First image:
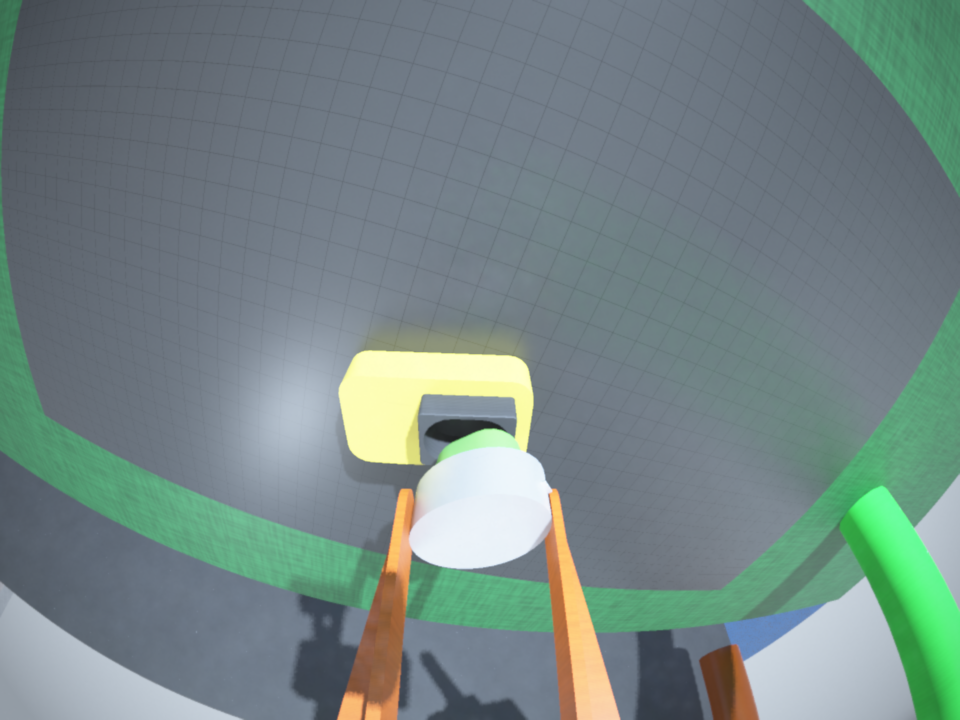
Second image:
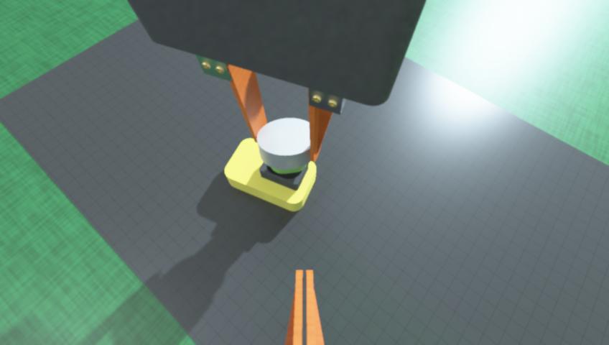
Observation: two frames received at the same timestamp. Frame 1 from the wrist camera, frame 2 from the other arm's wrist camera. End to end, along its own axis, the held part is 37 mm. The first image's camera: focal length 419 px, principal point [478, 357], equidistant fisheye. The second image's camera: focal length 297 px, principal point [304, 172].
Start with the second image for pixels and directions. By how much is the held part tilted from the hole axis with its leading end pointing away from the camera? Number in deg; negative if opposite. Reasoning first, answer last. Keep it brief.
If it were straight, the held part would be seen about 30° from end-on
It's seen about 32° from end-on
Its back end leans 32 - 30 = 2° away from the camera, so its leading end points towards the camera
Answer: -2
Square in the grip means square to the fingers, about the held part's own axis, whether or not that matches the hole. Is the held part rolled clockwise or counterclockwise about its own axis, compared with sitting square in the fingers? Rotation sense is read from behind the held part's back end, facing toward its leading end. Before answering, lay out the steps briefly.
Across its leading end, its midline runs from [271, 164] to [306, 160]
Square in the fingers, that would run from [272, 157] to [305, 168]
So it's rolled about 29° counterclockwise
Answer: counterclockwise
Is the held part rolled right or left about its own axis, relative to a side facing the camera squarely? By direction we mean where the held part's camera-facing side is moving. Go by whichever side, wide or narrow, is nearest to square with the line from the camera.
right
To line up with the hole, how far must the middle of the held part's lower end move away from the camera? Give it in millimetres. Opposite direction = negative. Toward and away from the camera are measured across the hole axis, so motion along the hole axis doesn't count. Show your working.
The second image: leading end at [288, 162], hole at [284, 165]
The first image: leading end at [478, 456], hole at [466, 442]
Let g be the gap along the axis, d the offset away from the second image's camera, and s the offset to the right in the second image
s ≈ 4.1 mm
In the second image it looks 1.8 mm out along the axis: 0.49 g + 0.87 d - 0.01 s = 1.8
In the first image it looks 4.9 mm out along the axis: 0.67 g - 0.64 d - 0.37 s = 4.9
Solving: g = 7.5 mm, d = -2.1 mm
Answer: +2.1
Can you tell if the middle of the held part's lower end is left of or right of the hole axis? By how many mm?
right, 4.1 mm
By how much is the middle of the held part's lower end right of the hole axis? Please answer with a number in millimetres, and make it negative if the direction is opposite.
+4.1
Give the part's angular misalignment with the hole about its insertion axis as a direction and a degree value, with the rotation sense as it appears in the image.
anticlockwise 32 deg
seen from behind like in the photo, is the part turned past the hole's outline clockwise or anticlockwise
anticlockwise
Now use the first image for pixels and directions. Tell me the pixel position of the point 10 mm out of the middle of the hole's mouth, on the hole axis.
[466, 461]
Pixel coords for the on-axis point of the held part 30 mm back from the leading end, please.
[478, 518]
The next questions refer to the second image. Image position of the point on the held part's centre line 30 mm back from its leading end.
[287, 141]
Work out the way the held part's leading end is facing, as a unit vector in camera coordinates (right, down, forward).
[-0.03, 0.50, 0.86]
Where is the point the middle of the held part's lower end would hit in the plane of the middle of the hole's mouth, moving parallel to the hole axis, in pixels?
[289, 166]
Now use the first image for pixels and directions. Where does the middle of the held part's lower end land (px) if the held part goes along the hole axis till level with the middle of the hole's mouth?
[478, 442]
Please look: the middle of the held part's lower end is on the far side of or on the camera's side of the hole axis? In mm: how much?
camera's side, 0.1 mm
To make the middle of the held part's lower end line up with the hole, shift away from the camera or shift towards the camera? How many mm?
away, 0.1 mm
